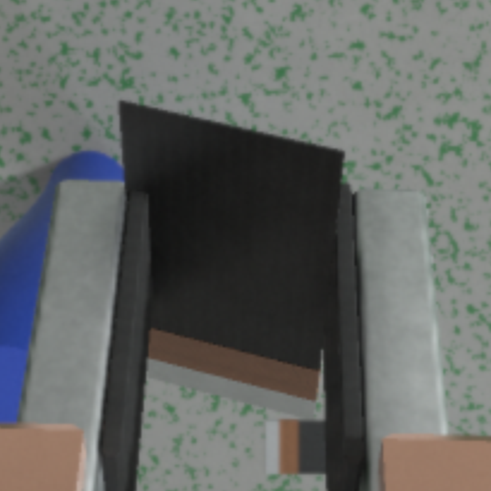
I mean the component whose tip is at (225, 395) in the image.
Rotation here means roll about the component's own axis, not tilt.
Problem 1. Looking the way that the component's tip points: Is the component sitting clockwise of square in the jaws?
yes
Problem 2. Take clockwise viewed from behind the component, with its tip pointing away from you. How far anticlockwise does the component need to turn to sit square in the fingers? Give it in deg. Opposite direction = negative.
14
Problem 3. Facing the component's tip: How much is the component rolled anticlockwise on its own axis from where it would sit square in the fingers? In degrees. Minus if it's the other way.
14
